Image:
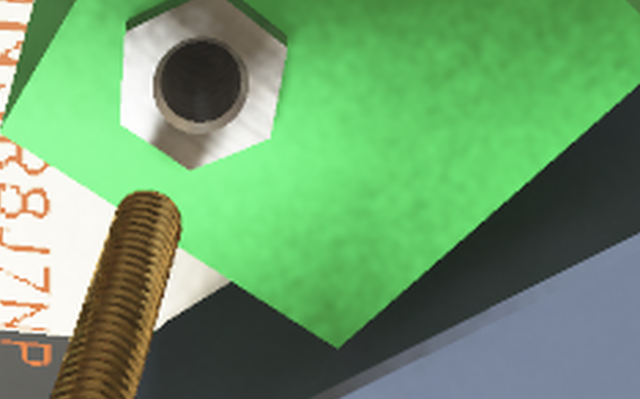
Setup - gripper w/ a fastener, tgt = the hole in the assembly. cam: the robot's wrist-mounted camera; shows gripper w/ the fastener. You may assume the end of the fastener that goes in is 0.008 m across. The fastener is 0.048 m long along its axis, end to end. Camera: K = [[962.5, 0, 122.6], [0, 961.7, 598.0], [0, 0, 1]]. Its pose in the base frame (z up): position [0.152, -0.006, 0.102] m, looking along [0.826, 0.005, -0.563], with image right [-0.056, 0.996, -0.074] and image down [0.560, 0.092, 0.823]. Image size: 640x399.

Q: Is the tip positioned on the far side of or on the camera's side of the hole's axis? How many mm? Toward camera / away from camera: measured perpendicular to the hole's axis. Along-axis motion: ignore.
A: far side, 10.6 mm
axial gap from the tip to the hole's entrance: 9.0 mm

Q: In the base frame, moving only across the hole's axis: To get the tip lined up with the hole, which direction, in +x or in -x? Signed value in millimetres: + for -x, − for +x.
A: 10.7
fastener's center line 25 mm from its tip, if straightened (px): [134, 371]

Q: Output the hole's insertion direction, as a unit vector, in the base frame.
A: [0.00, 0.00, -1.00]
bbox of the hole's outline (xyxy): [159, 45, 241, 126]

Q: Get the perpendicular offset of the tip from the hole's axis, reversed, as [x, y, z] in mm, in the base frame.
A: [-10.7, 4.3, 0.0]
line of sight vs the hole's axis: 28°
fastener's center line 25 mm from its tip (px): [102, 367]
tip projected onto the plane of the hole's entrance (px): [153, 173]
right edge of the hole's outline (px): [241, 90]

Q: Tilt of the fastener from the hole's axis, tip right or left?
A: right
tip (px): [149, 219]
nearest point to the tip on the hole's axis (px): [198, 132]

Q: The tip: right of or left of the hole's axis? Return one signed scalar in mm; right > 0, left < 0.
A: -4.5
